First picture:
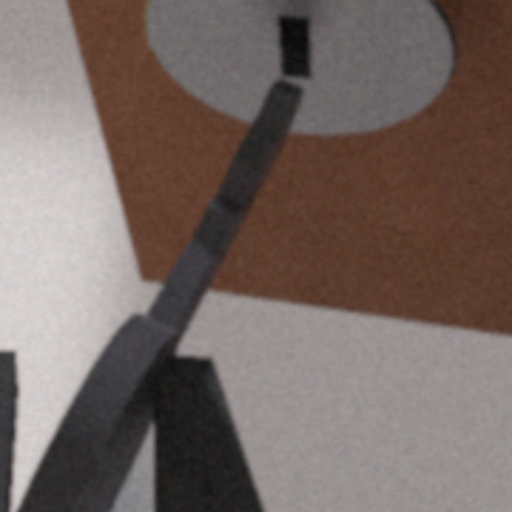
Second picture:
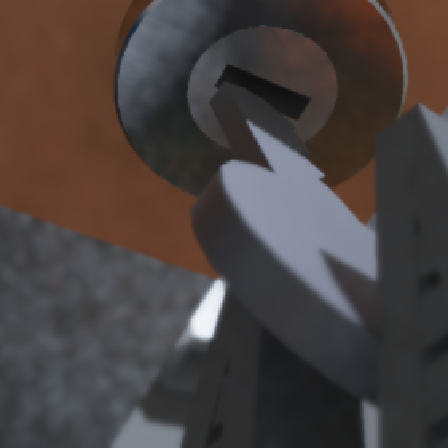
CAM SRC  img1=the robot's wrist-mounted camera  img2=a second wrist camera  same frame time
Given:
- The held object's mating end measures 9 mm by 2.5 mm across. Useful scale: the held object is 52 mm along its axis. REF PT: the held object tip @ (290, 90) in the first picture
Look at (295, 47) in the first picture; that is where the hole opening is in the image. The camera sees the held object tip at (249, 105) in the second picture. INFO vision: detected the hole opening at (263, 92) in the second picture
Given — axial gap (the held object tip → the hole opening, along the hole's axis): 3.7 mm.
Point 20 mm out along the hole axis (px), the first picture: (261, 231)
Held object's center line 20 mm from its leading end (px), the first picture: (198, 264)
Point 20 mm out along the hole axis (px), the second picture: (280, 213)
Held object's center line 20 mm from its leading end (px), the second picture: (295, 184)
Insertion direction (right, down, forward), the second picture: [-0.13, -0.51, 0.85]
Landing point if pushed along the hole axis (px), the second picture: (246, 86)
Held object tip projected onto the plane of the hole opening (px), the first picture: (296, 59)
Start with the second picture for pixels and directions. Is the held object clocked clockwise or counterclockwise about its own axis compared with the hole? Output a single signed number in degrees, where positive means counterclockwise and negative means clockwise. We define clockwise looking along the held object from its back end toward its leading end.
-10
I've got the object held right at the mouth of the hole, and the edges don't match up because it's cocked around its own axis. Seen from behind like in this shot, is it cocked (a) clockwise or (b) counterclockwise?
a
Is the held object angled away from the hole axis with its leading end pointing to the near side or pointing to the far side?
Far side
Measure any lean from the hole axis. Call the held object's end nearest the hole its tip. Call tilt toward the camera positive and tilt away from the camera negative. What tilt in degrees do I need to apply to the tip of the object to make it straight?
+12°
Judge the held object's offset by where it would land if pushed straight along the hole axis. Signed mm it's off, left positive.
1.5 mm
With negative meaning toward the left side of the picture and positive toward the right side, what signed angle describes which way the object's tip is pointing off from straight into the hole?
-9°
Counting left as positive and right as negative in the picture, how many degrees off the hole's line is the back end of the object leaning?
-9°
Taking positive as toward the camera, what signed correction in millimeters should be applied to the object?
-1.0 mm
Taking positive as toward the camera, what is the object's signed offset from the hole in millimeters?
+1.0 mm
